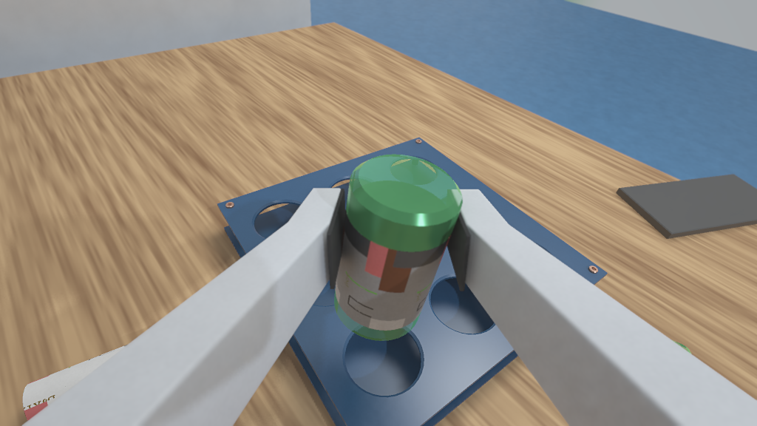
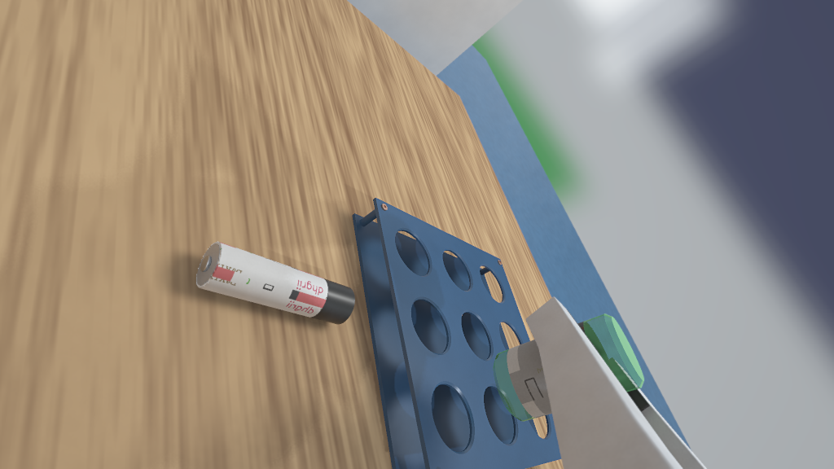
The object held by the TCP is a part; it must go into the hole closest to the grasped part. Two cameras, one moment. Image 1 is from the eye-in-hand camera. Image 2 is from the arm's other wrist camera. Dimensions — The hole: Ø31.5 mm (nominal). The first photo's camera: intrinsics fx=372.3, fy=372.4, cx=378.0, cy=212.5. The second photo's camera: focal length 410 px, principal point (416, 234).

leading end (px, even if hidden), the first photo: (376, 305)
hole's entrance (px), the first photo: (383, 354)
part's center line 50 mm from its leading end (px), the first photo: (406, 189)
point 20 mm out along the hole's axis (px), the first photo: (388, 328)
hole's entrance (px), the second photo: (453, 415)
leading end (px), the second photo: (508, 386)
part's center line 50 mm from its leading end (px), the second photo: (621, 349)
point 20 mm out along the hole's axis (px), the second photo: (487, 404)
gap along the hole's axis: 35 mm
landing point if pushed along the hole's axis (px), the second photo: (447, 409)
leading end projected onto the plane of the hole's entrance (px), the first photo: (370, 354)
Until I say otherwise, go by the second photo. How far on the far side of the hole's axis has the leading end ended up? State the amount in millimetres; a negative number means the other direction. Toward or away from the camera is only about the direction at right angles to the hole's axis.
-4
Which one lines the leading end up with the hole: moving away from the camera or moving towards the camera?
away
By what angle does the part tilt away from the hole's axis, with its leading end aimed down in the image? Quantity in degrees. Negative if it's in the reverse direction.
-1
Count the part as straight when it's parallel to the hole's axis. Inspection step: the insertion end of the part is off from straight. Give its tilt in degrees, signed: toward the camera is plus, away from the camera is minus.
5°
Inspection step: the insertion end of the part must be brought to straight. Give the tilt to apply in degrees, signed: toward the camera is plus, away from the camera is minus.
-5°
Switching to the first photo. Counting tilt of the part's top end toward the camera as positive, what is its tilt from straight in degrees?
-3°
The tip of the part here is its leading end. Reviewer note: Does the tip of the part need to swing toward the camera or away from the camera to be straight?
The tip needs to swing 3° away from the camera.
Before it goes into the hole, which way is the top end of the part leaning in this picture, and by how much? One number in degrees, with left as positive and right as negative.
-4°
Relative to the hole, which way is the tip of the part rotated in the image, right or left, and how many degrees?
Left, 4 degrees
